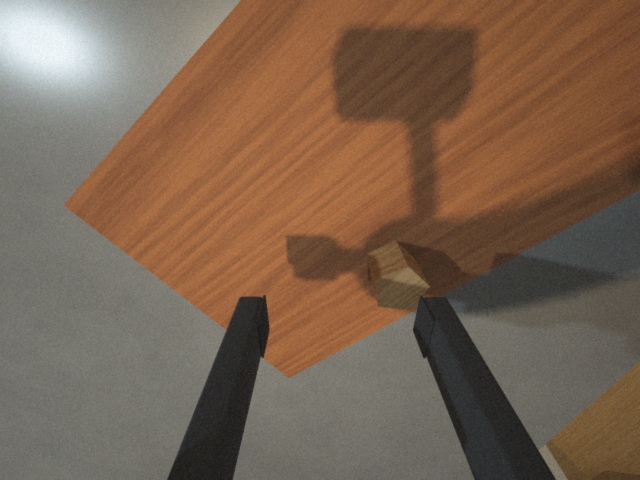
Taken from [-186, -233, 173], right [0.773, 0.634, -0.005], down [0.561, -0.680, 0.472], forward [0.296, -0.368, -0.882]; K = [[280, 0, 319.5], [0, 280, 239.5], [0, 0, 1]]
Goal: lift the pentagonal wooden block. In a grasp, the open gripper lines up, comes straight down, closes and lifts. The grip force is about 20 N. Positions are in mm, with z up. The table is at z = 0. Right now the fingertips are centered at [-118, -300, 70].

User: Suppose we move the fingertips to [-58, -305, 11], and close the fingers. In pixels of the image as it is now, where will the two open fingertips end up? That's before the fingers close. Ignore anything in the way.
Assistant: [344, 300] and [441, 300]

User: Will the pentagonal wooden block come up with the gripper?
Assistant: No.

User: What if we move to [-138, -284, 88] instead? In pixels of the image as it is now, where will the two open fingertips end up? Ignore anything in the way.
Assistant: [239, 296] and [426, 297]
